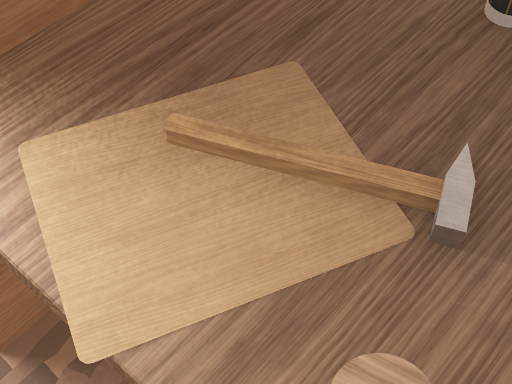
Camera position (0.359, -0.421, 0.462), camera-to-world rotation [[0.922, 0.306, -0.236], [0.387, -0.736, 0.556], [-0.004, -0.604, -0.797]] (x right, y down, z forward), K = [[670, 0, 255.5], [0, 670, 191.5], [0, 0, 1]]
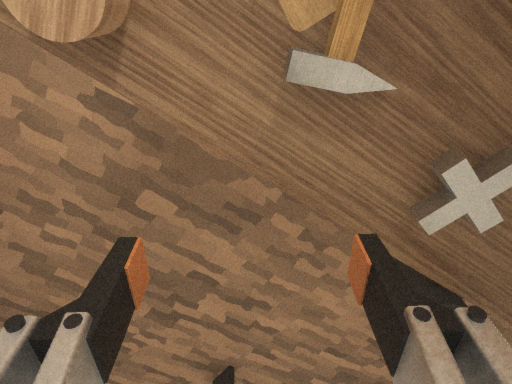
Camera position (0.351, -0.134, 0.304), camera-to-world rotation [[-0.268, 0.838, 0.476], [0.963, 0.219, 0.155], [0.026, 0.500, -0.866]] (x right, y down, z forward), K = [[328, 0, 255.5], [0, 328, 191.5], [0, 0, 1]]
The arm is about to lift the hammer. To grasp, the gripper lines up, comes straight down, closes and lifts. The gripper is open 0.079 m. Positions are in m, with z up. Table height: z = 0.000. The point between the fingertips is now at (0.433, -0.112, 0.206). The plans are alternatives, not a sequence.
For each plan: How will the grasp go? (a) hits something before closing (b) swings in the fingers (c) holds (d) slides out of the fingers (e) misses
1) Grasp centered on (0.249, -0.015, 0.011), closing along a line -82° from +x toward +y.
a
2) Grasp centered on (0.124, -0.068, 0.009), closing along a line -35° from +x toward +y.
d
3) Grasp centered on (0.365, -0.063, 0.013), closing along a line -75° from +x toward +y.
c
